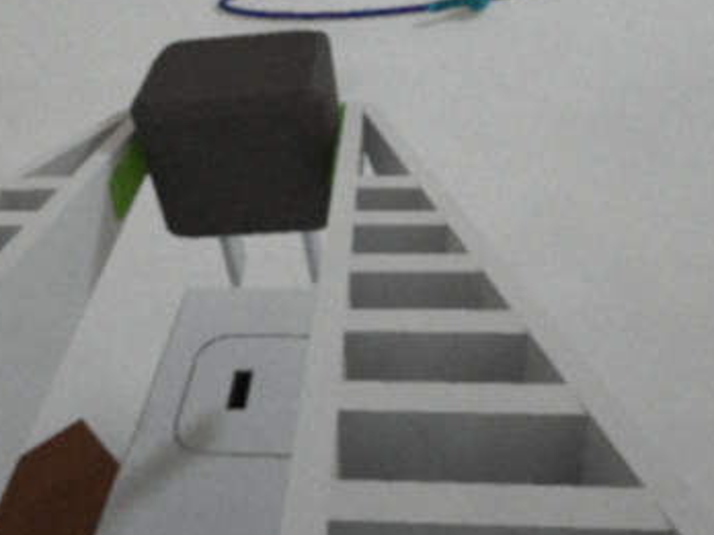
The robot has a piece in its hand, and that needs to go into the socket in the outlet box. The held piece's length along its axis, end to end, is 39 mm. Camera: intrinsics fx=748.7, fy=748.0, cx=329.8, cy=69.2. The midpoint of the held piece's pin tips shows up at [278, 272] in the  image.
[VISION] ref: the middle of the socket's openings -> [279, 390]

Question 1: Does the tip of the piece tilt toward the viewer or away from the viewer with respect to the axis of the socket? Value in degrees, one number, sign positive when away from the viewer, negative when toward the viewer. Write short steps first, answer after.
If it were straight, the piece would be seen about 53° from end-on
It's seen about 46° from end-on
Its top leans 53 - 46 = 7° toward the viewer, so its tip points away from the viewer
Final answer: 7

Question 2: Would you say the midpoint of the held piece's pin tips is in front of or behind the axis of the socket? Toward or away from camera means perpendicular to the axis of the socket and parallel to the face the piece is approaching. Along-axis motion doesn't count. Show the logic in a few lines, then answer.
Tip at [278, 272], socket at [279, 390]
Gap along the axis ≈ 15.4 mm
Pushed straight in, it lands at [285, 346]
Its miss has a component of 42.5 px away from the viewer
Scale that way ≈ 4.55 px/mm
Offset = 42.5 / 4.55 = 9.3 mm
Final answer: behind

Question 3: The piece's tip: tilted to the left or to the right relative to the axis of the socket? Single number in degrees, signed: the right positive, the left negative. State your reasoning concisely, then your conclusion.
Tip at [278, 272]
30 mm back along its center line: [244, 119]
If it were straight, that would be at [263, 104]
The difference has a component of 20.4 px to the left
At about 6.99 px/mm, that's 20.4 / 6.99 = 2.9 mm
Its top leans asin(2.9 / 30) = 6° that way, so its tip points to the right
Final answer: 6

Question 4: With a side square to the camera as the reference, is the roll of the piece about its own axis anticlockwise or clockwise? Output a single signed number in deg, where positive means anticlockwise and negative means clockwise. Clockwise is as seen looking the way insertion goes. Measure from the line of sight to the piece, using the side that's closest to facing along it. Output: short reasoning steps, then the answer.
Across its tip, its midline runs from [235, 274] to [322, 270]
Square to the camera, that would run from [235, 283] to [321, 261]
So it's rolled about 16° clockwise
Final answer: -16

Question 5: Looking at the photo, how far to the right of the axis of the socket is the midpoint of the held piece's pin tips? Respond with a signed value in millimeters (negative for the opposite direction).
1.5

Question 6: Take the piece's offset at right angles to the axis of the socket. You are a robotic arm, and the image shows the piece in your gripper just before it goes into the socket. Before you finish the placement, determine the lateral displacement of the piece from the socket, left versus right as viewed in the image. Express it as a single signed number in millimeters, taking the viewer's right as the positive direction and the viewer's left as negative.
+1.5 mm
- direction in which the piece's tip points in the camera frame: [0.13, 0.86, 0.50]
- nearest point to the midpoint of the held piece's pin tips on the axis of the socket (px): [272, 312]
